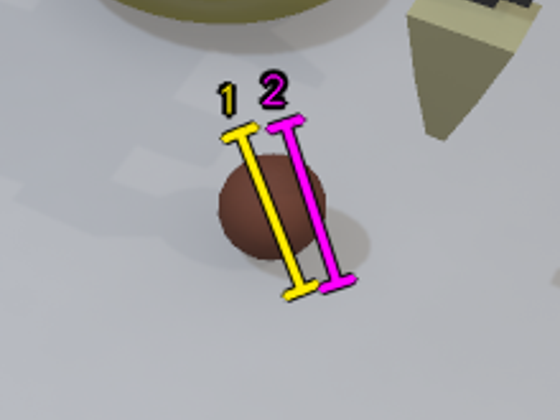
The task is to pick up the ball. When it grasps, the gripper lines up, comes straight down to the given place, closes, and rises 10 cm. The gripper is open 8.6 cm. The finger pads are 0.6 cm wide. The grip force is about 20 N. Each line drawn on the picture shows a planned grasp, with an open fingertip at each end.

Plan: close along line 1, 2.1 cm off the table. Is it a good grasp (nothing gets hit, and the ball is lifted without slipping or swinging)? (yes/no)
yes
